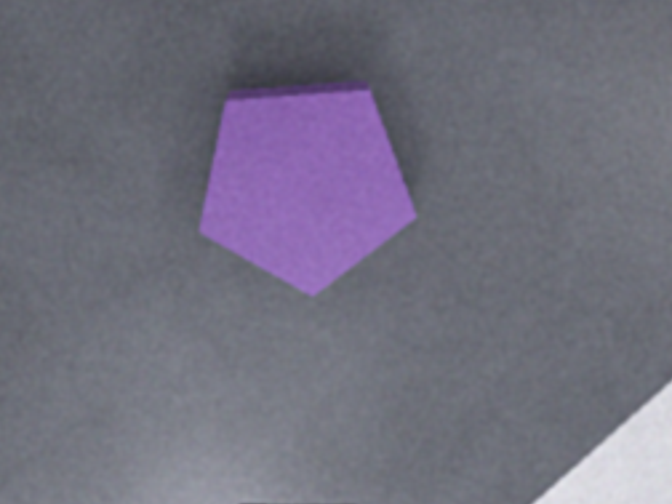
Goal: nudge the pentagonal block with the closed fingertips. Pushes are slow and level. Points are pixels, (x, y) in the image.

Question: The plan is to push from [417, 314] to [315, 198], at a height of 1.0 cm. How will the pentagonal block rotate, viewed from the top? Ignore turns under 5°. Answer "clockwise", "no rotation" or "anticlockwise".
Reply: no rotation
